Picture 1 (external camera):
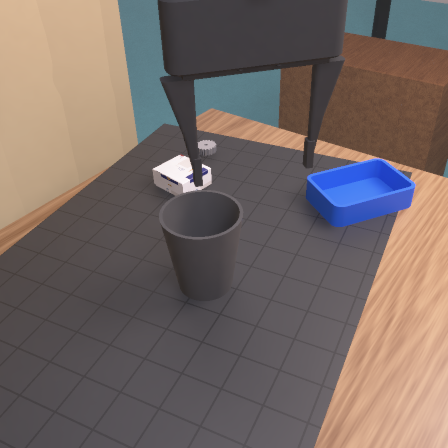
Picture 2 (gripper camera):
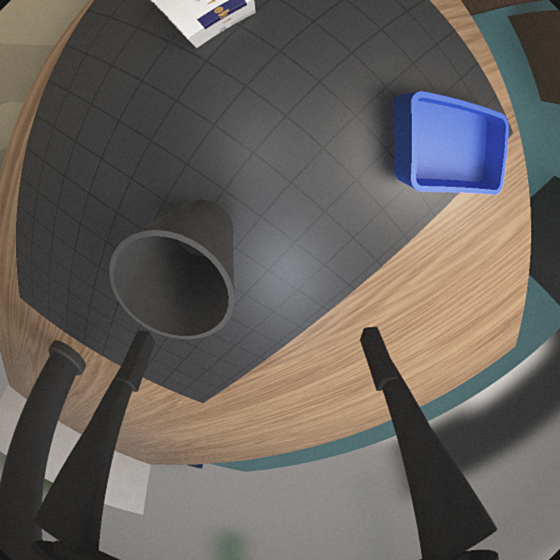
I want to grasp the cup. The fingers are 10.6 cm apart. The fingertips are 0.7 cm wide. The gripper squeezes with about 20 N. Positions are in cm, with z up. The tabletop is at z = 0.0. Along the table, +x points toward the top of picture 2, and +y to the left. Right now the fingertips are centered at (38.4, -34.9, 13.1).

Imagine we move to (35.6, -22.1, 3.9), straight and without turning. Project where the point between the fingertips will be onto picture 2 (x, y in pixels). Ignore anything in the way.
(128, 280)

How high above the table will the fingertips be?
3.9 cm

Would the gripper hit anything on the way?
Yes

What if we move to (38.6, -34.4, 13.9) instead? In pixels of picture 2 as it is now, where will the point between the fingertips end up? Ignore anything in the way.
(241, 349)

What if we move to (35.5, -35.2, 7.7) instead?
(263, 307)
